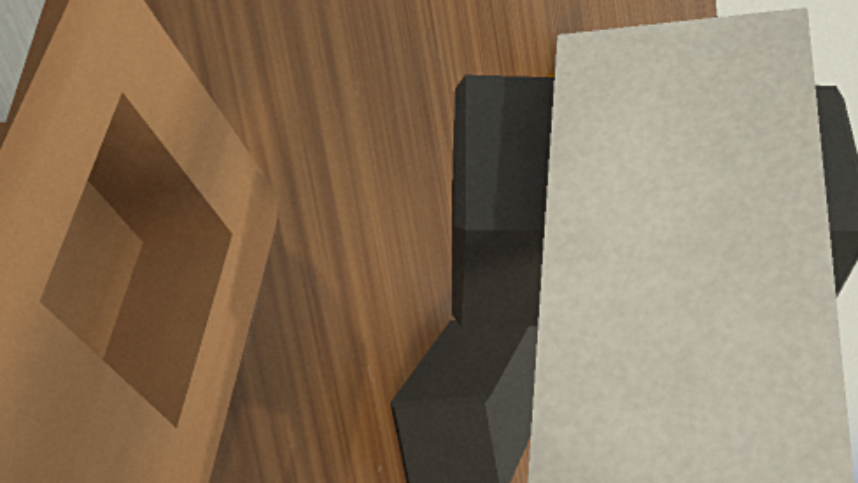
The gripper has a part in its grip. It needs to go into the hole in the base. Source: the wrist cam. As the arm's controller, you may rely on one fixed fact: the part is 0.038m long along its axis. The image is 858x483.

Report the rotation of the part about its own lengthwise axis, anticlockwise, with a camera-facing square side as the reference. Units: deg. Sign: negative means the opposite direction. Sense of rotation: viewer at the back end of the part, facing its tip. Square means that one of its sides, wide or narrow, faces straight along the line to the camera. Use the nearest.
-34

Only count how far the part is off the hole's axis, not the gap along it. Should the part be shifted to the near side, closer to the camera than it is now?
Yes

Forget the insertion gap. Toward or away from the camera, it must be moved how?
Toward the camera

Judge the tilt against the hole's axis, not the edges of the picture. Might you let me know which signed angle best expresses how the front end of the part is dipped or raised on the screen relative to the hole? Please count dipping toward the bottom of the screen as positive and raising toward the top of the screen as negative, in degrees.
-6°

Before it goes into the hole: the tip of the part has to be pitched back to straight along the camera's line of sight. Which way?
Away from the lens
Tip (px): (453, 203)
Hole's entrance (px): (149, 262)
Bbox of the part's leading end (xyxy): [451, 88, 454, 314]
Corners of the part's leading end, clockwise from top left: (454, 88), (454, 226), (451, 314), (452, 184)
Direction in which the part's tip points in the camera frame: [-0.98, -0.01, -0.21]
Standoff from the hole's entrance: 2.70 cm
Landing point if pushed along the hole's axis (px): (181, 229)
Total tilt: 19°
